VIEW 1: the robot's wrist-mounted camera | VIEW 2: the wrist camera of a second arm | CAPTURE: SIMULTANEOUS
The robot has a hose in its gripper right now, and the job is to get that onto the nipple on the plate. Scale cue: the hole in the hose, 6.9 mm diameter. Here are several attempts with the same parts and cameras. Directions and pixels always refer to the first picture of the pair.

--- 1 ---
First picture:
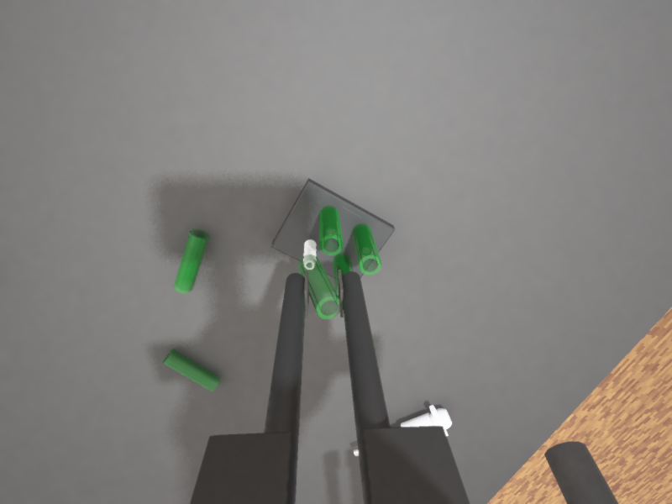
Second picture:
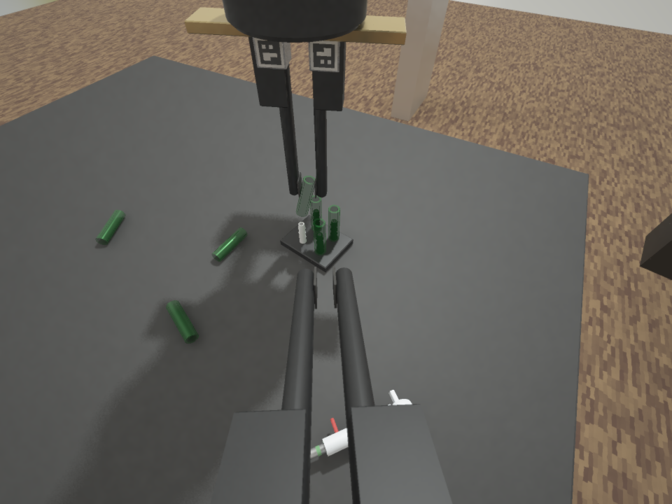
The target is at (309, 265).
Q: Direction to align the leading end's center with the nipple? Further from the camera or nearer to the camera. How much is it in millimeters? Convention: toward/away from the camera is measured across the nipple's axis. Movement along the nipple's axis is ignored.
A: further, 5.1 mm
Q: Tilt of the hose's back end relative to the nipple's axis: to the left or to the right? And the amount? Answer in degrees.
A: right, 13 degrees
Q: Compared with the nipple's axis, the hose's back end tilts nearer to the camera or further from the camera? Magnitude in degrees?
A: nearer, 2 degrees

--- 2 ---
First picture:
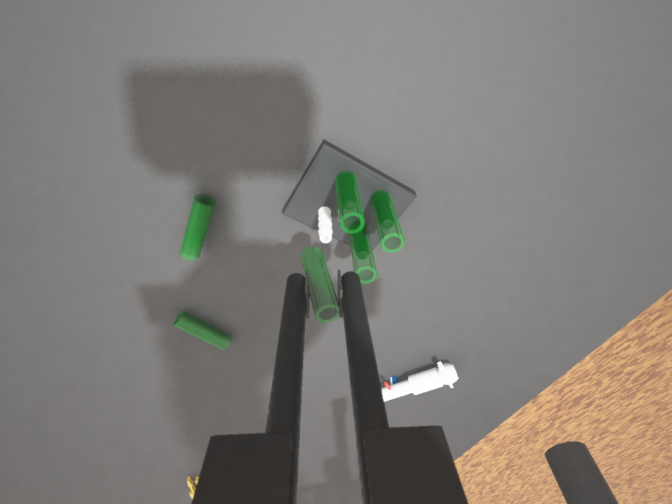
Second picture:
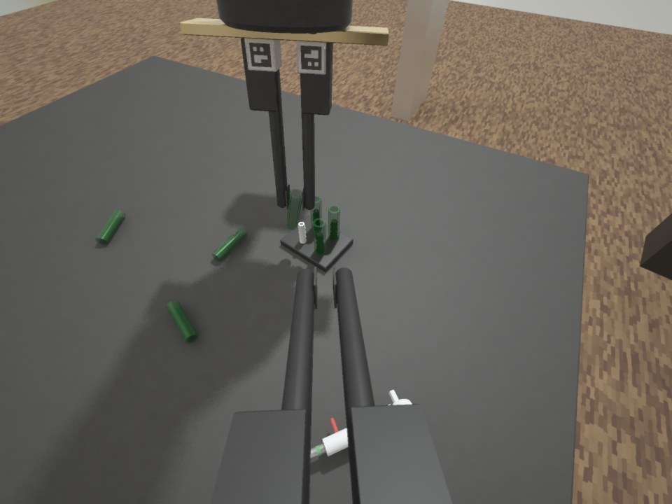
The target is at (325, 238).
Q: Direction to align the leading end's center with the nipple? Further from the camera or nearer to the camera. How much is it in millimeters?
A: nearer, 6.7 mm
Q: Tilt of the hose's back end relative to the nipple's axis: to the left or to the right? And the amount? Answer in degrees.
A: right, 10 degrees
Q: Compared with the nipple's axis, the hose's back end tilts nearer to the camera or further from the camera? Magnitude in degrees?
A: 0 degrees

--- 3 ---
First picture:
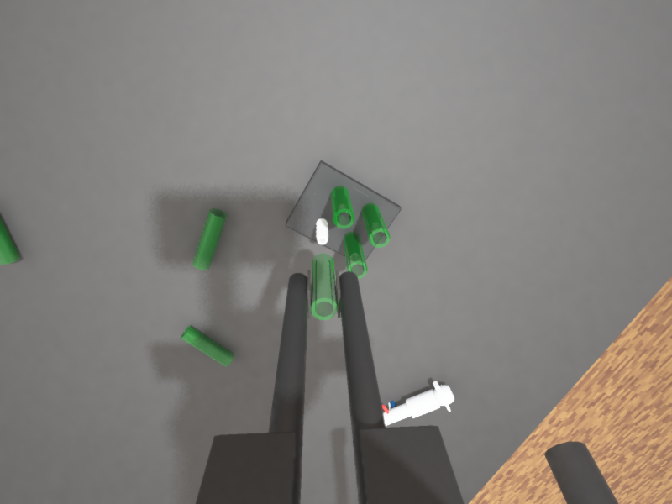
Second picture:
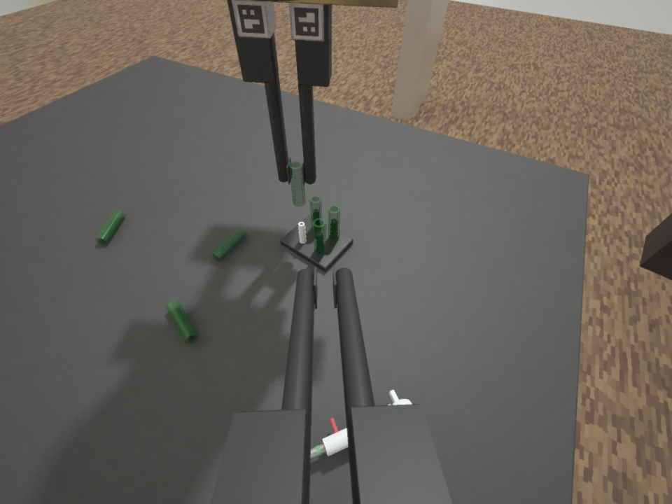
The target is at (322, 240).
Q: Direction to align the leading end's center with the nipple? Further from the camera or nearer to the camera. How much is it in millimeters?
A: 0.0 mm
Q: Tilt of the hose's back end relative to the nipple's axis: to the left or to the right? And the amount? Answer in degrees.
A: 0 degrees
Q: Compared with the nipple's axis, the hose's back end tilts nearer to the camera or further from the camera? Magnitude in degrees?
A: 0 degrees

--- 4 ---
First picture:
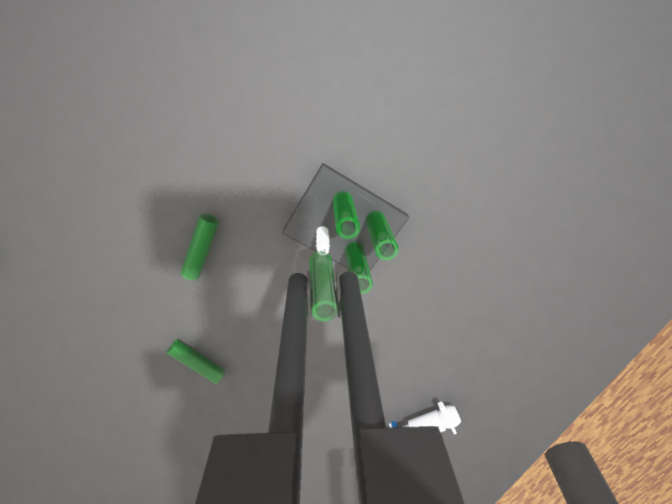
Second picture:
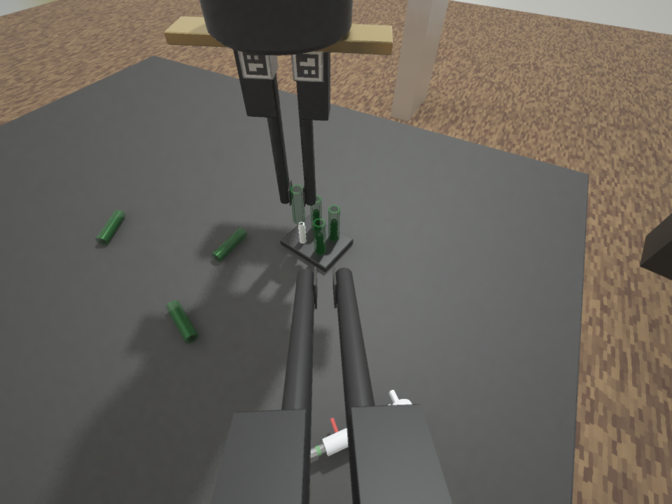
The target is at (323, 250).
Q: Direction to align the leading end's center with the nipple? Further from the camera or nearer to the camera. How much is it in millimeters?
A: nearer, 1.7 mm
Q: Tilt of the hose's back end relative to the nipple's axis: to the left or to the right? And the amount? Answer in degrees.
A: right, 2 degrees
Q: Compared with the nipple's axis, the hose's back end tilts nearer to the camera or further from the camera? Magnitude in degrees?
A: further, 5 degrees
